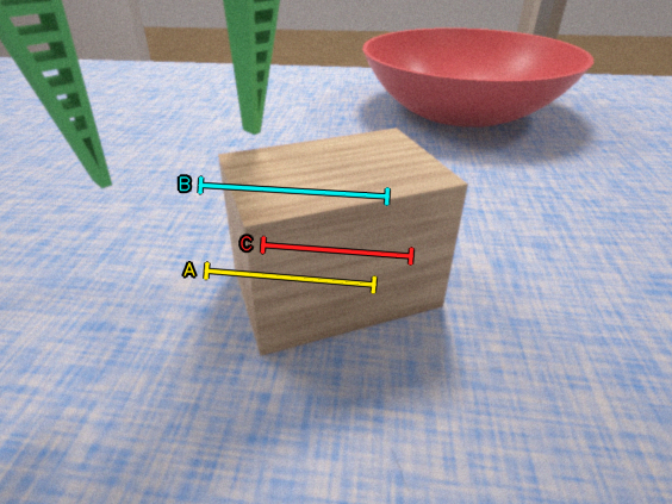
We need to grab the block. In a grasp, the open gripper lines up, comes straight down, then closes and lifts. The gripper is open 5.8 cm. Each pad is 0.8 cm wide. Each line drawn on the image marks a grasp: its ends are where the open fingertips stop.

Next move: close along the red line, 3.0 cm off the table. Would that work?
No
